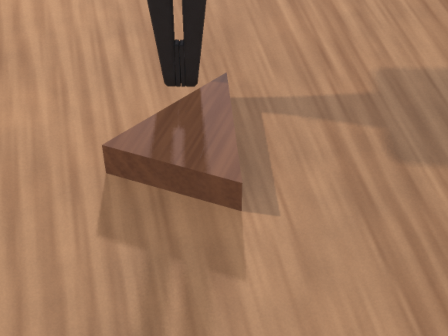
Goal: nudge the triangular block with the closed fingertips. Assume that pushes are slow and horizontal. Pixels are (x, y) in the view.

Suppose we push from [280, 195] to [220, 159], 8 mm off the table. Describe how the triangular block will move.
It slides, and turns clockwise by about 15° (seen from above).
